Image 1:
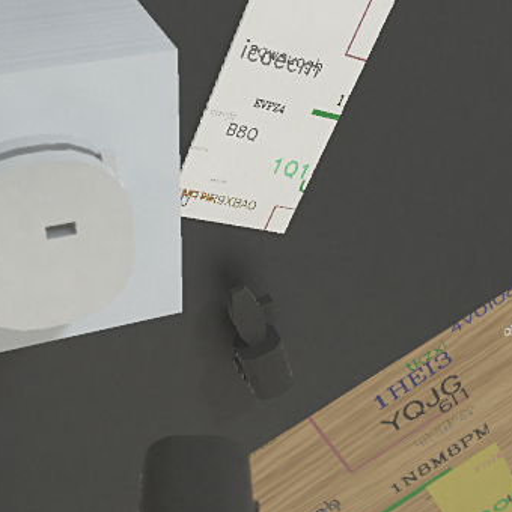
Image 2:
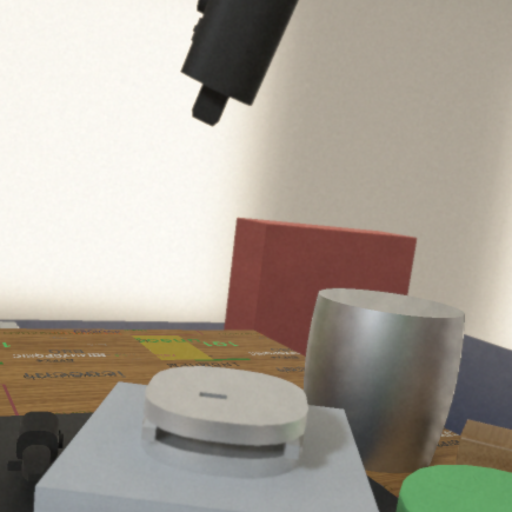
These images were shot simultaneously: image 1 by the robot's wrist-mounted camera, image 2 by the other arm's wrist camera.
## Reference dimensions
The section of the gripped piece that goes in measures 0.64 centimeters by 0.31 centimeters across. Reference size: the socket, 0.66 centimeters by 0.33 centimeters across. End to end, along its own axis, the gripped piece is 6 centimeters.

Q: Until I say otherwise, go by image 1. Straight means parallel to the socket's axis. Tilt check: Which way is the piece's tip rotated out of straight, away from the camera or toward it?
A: The tip is rotated 13° away from the camera.
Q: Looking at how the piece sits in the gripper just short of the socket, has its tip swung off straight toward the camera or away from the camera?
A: Its tip has swung 13° away from the camera.
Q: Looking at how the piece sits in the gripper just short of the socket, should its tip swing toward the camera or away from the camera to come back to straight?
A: Its tip should swing 13° toward the camera.
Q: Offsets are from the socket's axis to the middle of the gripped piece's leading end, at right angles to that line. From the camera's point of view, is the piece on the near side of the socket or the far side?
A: The far side.
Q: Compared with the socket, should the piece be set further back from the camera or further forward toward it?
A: Further forward
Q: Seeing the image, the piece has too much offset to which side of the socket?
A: The right
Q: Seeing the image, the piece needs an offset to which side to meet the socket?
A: The left
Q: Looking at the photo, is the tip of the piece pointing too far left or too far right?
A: It's pointing too far right.
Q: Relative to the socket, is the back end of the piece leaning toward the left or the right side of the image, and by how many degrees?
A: Toward the left side, 16 degrees
